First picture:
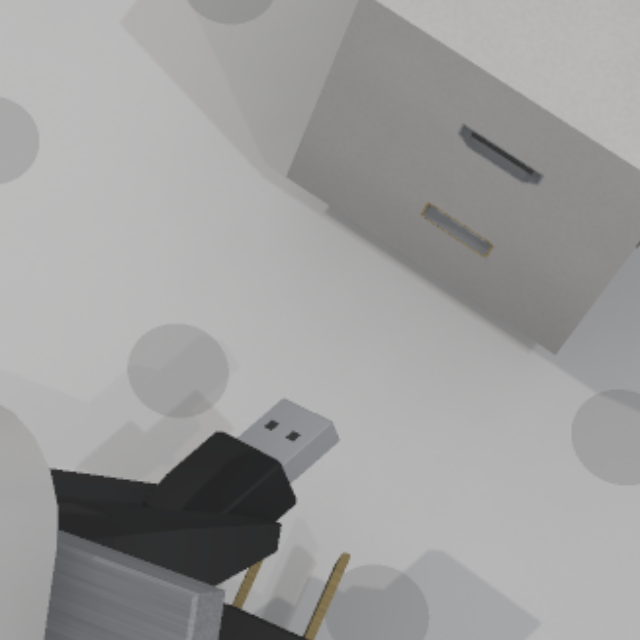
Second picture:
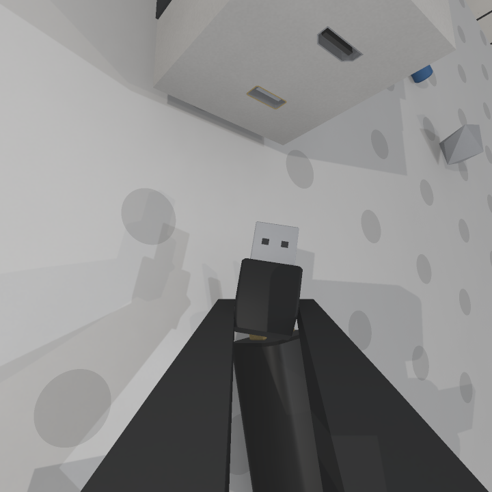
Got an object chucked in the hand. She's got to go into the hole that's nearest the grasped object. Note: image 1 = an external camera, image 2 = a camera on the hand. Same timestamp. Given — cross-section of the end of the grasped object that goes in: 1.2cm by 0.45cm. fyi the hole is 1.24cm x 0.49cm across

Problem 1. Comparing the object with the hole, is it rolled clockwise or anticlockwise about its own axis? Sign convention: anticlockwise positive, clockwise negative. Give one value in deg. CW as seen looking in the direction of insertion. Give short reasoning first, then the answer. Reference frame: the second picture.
Across its tip, its midline runs from [255, 224] to [298, 230]
Matched to the hole, that would run from [261, 219] to [291, 234]
So it's rolled about 39° anticlockwise
Final answer: 39
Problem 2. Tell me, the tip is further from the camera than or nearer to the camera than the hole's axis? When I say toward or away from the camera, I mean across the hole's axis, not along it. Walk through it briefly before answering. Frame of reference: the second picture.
The second picture: tip at [276, 227], hole at [266, 98]
The first picture: tip at [312, 418], hole at [457, 230]
Let g be the gap along the axis, d the offset away from the second picture's camera, and s the offset to the right in the second picture
s ≈ 2.3 mm
In the second picture it looks 34.0 mm out along the axis: 0.81 g + 0.58 d - 0.01 s = 34.0
In the first picture it looks -0.5 mm across the axis (right is positive): 0.73 d + 0.69 s = -0.5
Solving: g = 44.1 mm, d = -2.9 mm
Final answer: Nearer
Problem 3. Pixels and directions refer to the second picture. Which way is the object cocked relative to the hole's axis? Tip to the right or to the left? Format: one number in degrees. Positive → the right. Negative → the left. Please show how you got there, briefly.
Tip at [276, 227]
20 mm back along its center line: [267, 296]
If it were straight, that would be at [278, 298]
The difference has a component of 11.0 px to the left
At about 3.77 px/mm, that's 11.0 / 3.77 = 2.9 mm
Its back end leans asin(2.9 / 20) = 8° that way, so its tip points to the right
Final answer: 8
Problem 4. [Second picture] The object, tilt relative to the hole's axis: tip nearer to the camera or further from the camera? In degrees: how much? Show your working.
If it were straight, the object would be seen about 73° from end-on
It's seen about 66° from end-on
Its back end leans 73 - 66 = 7° nearer to the camera, so its tip points further from the camera
Final answer: Further, 7 deg
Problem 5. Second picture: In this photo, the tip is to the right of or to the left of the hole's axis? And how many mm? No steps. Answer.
Right, 2.3 mm
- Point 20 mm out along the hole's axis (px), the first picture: [390, 319]
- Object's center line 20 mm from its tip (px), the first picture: [222, 496]
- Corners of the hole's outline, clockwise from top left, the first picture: [429, 203], [492, 244], [484, 256], [422, 215]
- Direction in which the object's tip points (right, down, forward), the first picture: [0.75, -0.63, 0.17]
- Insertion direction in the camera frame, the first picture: [0.61, -0.76, 0.22]
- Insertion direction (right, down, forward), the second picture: [0.00, -0.97, 0.24]
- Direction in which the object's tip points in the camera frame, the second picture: [0.16, -0.92, 0.36]
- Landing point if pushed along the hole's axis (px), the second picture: [274, 92]
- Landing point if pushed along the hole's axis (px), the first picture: [460, 220]
